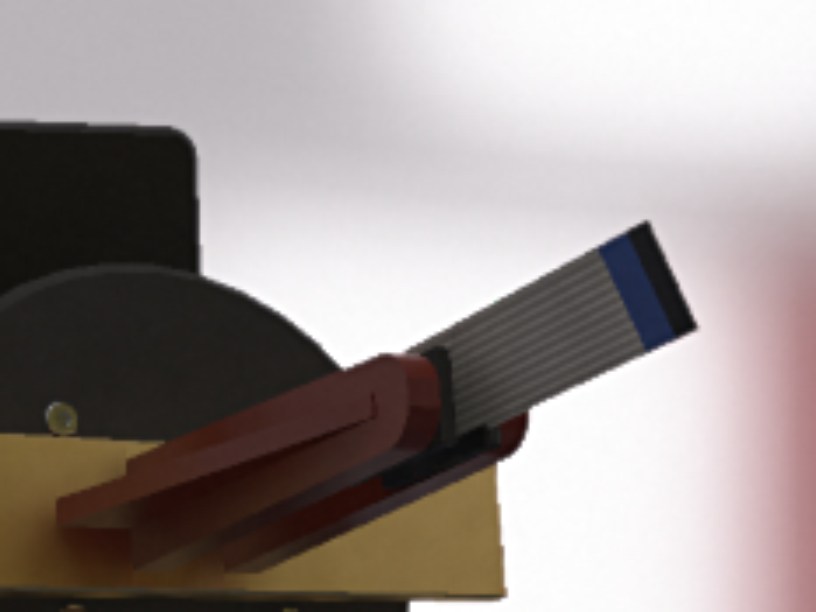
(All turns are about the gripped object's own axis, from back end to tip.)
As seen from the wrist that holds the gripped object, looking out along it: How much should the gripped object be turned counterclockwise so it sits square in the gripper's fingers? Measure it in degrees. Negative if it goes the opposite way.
24
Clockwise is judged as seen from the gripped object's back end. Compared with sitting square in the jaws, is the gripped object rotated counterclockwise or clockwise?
Clockwise
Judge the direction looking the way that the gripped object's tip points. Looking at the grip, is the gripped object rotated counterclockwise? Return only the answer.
No
